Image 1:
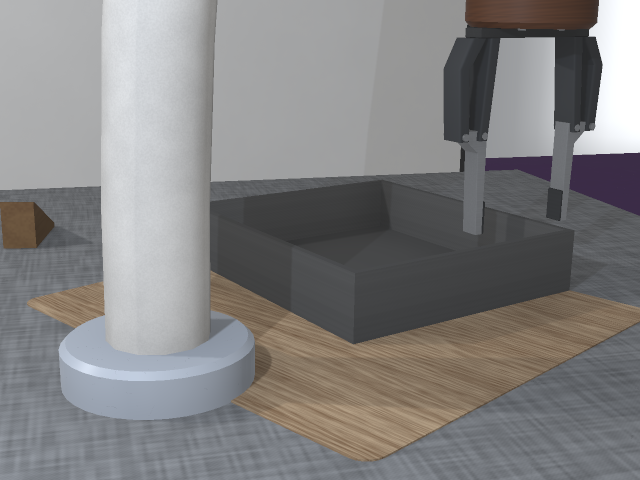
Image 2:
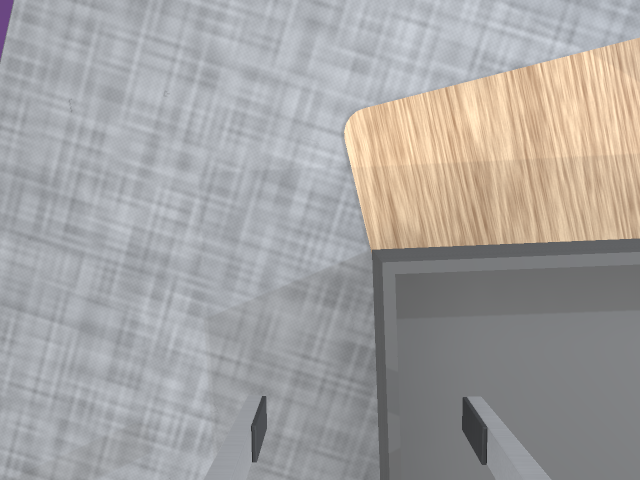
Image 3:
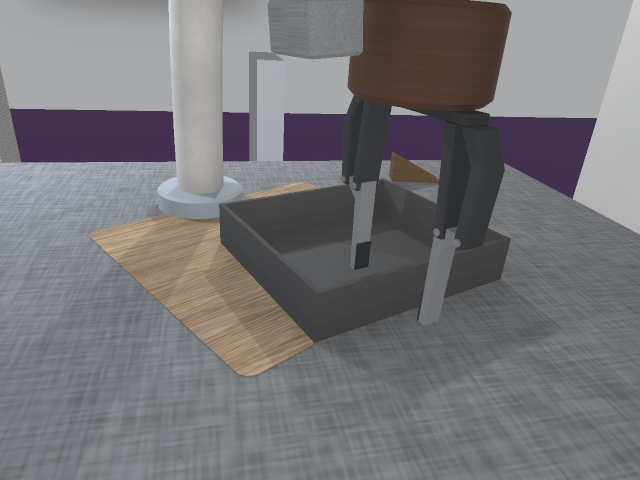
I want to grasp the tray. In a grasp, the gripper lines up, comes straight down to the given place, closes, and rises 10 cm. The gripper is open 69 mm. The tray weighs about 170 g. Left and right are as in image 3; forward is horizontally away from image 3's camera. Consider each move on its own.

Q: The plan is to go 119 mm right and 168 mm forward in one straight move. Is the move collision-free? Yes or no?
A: No

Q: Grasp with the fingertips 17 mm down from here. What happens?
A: It's held firmly, and lifts cleanly.

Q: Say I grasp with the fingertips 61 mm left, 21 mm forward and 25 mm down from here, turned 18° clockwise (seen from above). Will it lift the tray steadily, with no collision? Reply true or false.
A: false

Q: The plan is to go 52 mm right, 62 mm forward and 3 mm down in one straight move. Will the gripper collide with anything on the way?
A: No

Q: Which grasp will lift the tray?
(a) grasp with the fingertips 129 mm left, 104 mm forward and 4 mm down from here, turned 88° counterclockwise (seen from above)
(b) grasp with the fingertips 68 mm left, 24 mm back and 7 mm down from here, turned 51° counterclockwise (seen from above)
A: (a)

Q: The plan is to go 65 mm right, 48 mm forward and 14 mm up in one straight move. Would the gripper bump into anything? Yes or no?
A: No

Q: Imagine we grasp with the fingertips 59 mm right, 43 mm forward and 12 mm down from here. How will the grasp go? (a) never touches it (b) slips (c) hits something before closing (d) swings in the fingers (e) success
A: e

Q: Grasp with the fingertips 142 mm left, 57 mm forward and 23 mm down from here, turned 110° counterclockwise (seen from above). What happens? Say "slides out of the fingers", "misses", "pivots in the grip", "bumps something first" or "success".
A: bumps something first

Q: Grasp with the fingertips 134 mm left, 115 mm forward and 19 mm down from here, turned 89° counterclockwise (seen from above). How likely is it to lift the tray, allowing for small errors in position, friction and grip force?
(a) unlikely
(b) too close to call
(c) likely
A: b
